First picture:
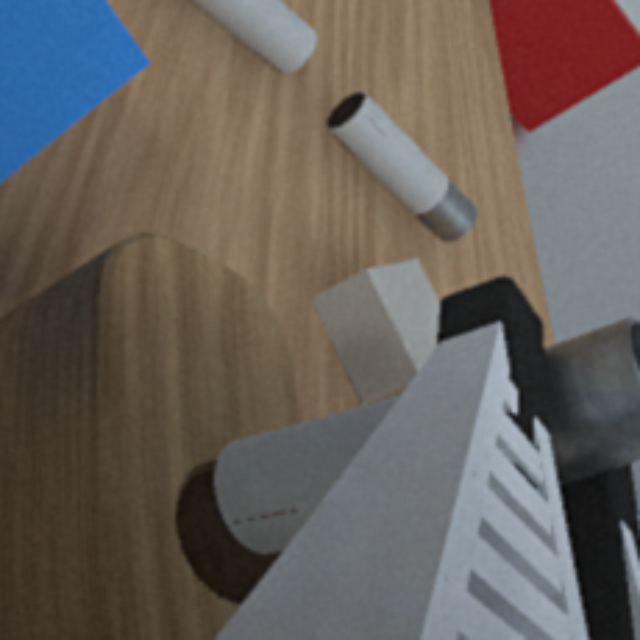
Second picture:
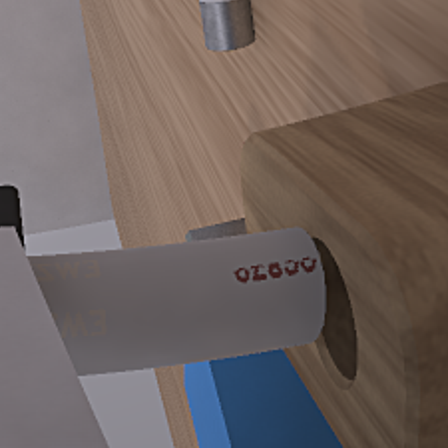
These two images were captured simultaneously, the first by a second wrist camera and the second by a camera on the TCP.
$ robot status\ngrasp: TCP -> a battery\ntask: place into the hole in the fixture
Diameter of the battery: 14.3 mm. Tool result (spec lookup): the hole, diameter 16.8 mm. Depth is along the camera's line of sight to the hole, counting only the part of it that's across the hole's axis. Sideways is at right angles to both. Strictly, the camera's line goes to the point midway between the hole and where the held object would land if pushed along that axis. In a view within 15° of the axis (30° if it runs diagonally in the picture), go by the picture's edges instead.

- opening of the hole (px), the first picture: (237, 534)
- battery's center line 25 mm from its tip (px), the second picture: (97, 312)
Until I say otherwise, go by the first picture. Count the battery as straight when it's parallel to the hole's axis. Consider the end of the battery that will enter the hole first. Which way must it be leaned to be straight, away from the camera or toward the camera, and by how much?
Away from the camera, 6°
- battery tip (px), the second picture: (304, 284)
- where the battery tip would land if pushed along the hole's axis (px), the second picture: (313, 282)
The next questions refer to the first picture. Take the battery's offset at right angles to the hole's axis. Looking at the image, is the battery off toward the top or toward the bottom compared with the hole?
It's off toward the top of the image.
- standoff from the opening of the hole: 1 mm
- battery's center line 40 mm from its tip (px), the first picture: (566, 412)
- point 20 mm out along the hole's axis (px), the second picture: (158, 356)
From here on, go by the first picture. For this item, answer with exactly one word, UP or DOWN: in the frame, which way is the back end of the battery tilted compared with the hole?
DOWN
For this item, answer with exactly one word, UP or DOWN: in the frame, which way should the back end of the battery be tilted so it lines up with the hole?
UP
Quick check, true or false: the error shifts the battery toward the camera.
False
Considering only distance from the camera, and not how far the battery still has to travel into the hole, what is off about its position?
It is too far from the camera
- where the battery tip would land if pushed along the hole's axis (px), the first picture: (245, 499)
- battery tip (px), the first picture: (251, 496)
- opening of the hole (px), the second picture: (328, 313)
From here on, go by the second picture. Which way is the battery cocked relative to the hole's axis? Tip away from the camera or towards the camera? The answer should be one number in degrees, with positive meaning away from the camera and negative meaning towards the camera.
7
